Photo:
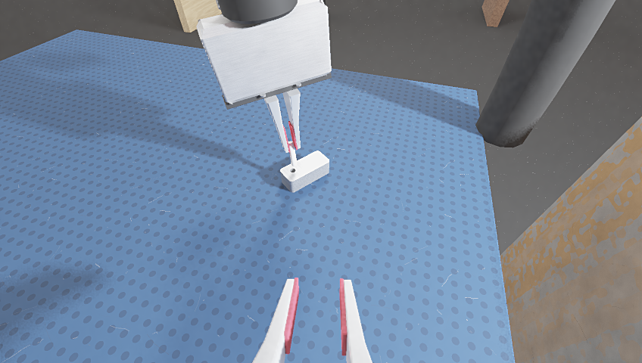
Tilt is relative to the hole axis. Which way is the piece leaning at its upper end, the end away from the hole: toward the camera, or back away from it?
Back away from it
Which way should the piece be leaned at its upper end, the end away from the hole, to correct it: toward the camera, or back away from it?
Toward the camera
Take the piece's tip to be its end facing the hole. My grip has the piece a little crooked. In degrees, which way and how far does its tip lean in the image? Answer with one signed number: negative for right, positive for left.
-5°
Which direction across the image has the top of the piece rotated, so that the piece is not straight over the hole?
Left
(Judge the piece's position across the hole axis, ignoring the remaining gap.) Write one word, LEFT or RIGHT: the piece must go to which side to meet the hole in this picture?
LEFT
